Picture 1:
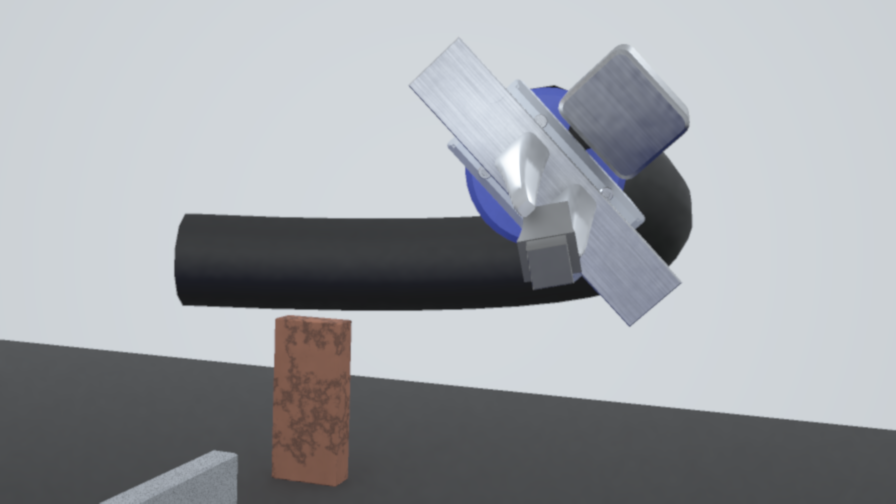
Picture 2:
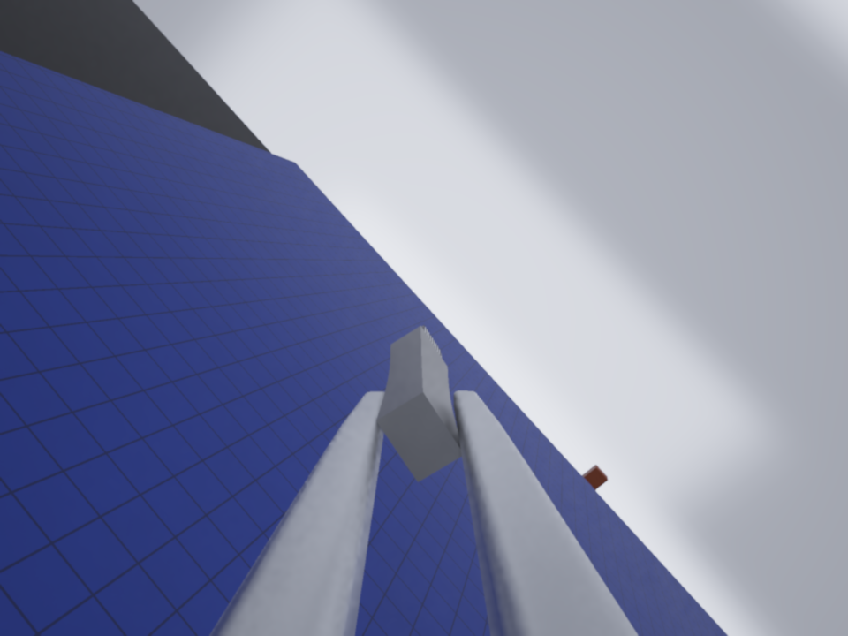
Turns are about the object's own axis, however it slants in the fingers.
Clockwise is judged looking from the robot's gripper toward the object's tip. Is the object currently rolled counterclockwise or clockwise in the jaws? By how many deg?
32° counterclockwise
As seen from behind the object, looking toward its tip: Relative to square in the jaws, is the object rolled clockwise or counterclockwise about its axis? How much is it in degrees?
32° counterclockwise
